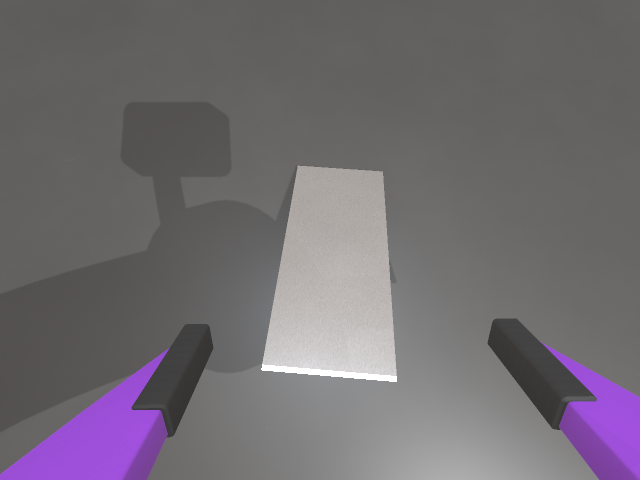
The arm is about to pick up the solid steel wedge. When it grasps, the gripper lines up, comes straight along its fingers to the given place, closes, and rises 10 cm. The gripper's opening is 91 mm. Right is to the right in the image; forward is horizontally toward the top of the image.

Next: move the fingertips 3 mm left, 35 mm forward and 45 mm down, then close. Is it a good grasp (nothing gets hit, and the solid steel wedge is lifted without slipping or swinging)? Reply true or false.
true

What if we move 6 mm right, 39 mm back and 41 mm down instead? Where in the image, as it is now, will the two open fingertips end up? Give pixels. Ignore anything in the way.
(250, 434) and (468, 430)

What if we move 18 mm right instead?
(268, 336) and (545, 331)
